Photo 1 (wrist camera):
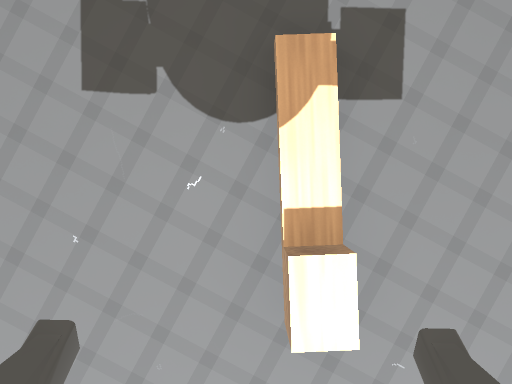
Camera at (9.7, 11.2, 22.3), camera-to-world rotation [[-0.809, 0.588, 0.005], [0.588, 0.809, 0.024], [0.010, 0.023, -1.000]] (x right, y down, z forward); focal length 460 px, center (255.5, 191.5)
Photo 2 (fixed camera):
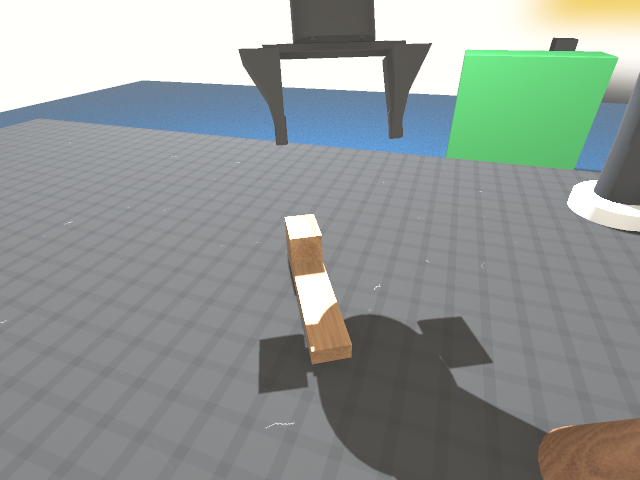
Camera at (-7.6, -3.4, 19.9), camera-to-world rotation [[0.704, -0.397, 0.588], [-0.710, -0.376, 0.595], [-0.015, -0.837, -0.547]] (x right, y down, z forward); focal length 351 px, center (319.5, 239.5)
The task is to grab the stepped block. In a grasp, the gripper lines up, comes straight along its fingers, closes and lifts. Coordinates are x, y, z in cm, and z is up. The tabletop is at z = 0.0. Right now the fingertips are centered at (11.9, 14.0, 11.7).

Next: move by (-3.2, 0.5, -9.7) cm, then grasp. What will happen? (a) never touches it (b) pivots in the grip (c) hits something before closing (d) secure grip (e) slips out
d

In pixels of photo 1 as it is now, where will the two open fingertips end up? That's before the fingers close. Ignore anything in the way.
(226, 228) and (402, 232)
